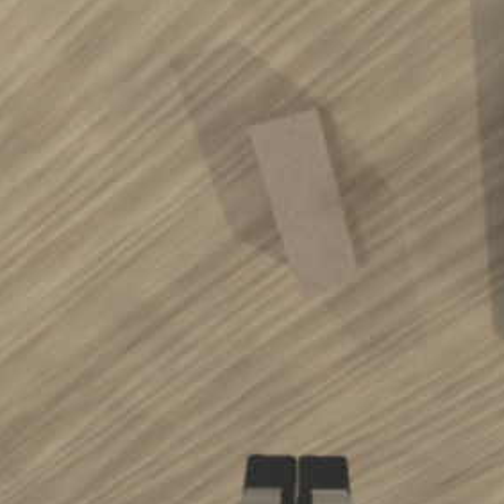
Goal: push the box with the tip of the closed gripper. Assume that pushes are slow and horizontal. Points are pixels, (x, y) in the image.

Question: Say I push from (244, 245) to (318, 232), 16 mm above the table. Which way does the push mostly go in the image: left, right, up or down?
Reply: right

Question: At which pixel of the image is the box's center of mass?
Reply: (307, 200)

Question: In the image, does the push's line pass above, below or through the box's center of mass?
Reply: Below it

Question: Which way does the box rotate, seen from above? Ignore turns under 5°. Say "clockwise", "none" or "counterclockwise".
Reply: counterclockwise
